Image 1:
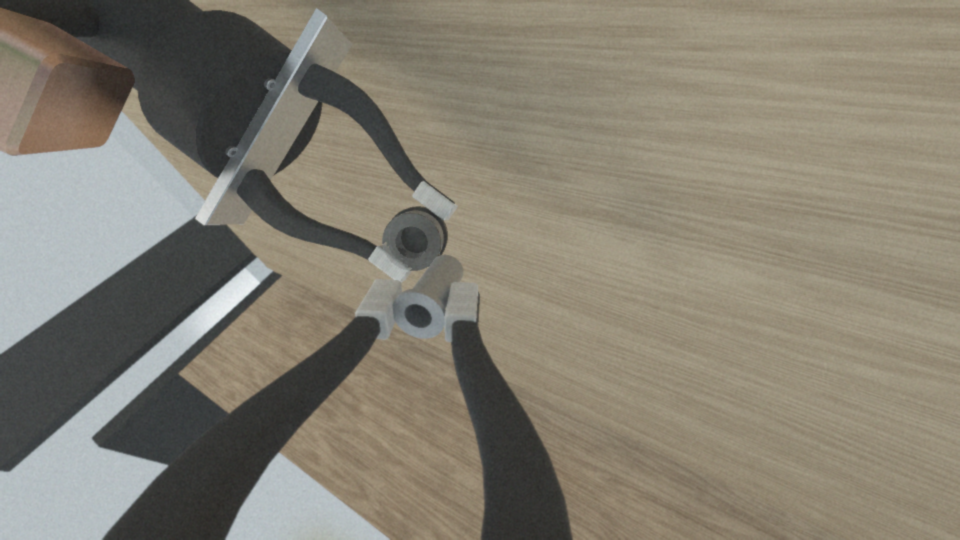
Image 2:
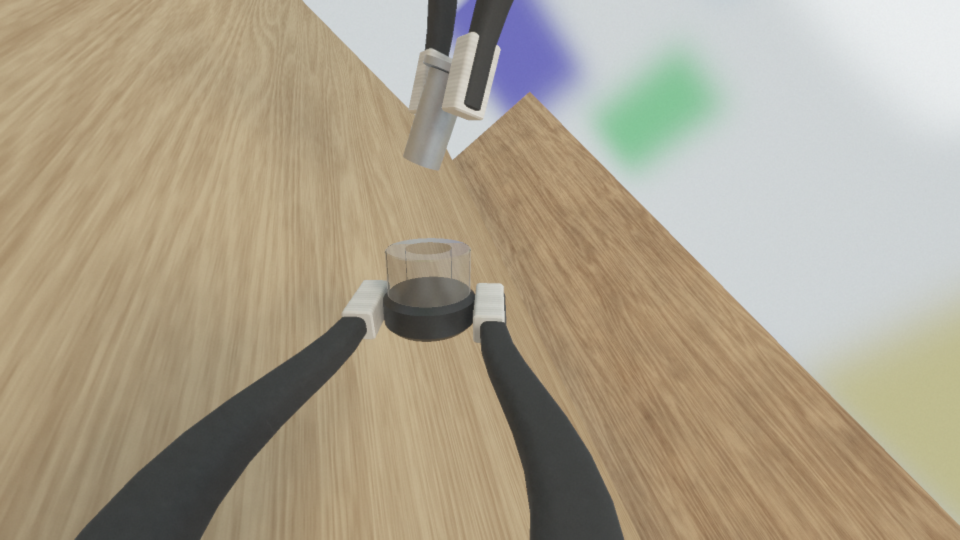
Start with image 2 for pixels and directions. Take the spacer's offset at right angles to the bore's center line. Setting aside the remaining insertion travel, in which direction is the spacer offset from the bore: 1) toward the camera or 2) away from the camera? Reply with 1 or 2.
2

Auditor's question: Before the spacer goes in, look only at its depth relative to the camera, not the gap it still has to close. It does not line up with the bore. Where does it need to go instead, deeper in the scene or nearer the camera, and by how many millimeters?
Nearer the camera, 17.3 mm

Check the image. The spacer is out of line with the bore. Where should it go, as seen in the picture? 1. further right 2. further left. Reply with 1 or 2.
1

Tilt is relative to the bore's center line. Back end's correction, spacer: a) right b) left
b

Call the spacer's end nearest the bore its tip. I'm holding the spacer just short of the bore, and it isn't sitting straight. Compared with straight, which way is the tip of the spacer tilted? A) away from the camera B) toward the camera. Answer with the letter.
A

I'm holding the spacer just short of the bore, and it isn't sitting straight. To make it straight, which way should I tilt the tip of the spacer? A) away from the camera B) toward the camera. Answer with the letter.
B
